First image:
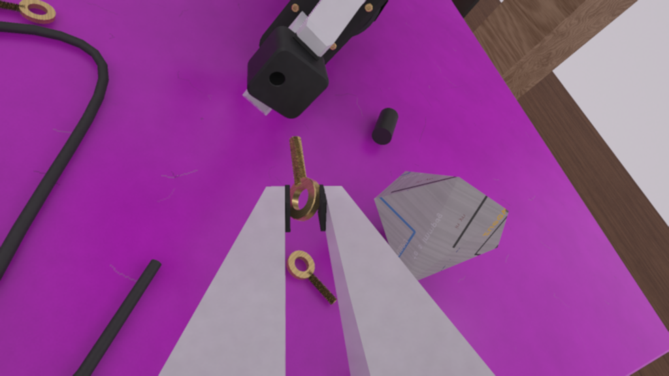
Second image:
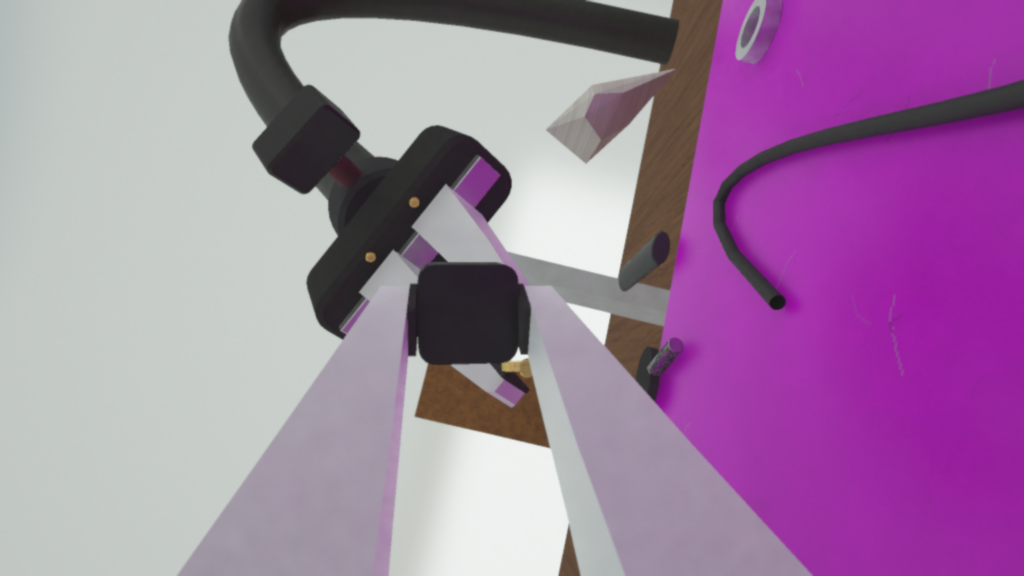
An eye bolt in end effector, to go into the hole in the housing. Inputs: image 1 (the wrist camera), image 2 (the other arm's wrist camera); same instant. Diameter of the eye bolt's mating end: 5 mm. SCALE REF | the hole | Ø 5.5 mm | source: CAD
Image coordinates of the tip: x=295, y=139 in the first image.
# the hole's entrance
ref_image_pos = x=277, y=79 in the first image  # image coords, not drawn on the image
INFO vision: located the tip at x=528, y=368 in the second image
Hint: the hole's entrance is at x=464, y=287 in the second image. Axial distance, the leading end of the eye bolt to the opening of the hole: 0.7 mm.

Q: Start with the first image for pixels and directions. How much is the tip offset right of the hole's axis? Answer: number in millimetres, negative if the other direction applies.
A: 5
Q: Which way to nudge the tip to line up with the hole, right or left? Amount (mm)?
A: Left, 5 mm
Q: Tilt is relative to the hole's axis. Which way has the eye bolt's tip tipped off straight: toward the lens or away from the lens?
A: Toward the lens, by 13.9°.
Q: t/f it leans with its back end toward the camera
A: false
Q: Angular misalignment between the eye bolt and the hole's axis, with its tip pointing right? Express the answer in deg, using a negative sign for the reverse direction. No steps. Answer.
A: -1.4
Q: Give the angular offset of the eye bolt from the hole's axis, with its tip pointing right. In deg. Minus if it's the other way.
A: -1.4
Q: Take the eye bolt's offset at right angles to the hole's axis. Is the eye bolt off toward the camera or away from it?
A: away
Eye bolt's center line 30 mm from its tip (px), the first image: x=303, y=204
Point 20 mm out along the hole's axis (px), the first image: x=279, y=113
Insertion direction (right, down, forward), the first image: [-0.14, -0.73, 0.67]
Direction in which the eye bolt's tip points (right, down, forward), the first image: [-0.15, -0.87, 0.47]
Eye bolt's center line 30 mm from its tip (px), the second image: x=527, y=365
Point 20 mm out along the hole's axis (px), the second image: x=459, y=281
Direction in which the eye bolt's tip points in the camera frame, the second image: [-0.02, -0.10, -0.99]
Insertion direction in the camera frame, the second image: [0.14, 0.08, -0.99]
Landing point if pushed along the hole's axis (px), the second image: x=528, y=369
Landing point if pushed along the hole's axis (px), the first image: x=295, y=138
